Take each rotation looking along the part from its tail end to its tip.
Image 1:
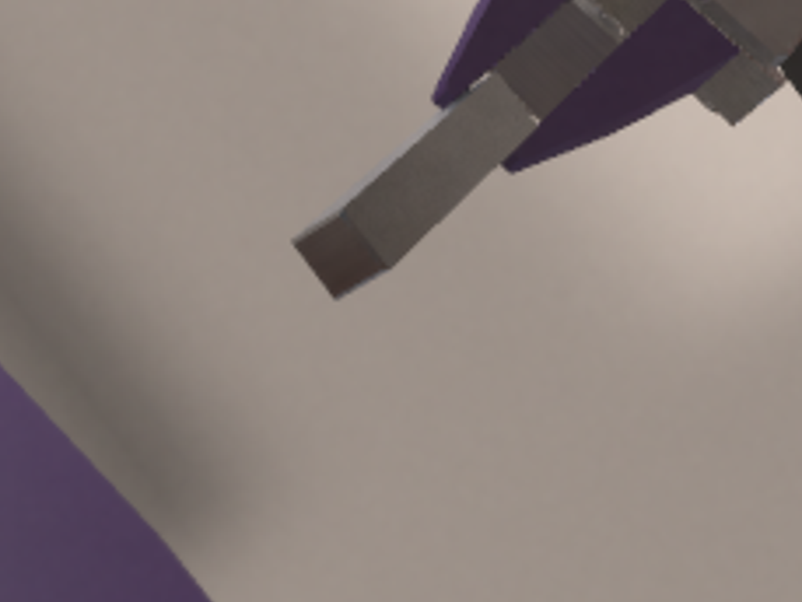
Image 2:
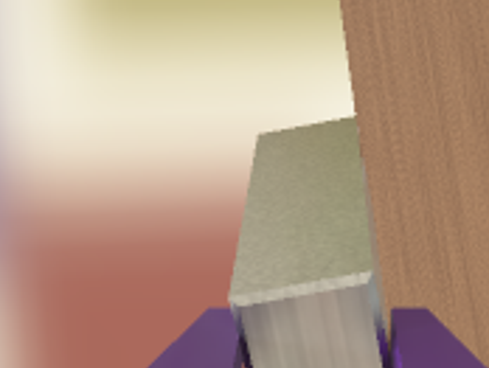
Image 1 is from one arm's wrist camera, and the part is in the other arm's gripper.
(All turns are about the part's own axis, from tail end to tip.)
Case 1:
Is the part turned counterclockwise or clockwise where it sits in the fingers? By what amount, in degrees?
counterclockwise, 11.0°
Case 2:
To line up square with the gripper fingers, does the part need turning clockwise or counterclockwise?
clockwise
